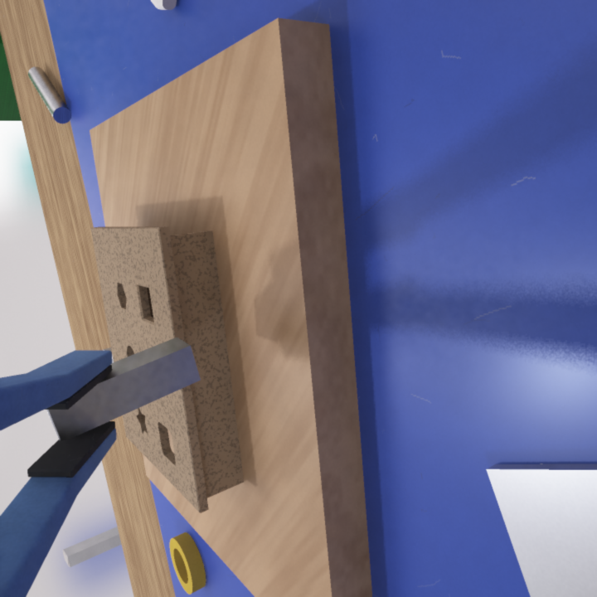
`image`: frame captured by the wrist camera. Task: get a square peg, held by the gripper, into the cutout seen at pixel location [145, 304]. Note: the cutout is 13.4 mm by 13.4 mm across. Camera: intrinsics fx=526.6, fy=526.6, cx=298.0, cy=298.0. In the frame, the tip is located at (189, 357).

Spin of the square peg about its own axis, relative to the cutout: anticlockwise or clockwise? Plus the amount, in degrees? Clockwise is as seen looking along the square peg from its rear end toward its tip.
Clockwise, 2 deg

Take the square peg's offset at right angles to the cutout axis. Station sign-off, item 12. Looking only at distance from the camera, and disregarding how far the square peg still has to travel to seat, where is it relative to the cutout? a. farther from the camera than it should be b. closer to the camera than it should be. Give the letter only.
b

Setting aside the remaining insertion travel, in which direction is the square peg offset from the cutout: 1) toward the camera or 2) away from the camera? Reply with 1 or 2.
1

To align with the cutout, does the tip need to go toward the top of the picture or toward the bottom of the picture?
Up

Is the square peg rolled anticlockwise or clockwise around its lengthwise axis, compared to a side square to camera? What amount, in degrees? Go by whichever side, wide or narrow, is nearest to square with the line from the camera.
Clockwise, 22 deg

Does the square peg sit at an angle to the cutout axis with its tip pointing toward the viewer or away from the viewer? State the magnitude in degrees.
Toward, 5 deg

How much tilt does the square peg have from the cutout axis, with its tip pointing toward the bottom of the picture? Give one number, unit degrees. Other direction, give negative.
-8
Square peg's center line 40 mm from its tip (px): (60, 412)
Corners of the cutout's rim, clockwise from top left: (136, 285), (148, 288), (153, 323), (142, 318)
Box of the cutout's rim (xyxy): [136, 285, 153, 323]
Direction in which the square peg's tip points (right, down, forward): [0.82, -0.34, 0.47]
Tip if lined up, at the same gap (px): (139, 305)
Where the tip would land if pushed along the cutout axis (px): (196, 355)
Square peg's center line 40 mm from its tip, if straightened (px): (56, 393)
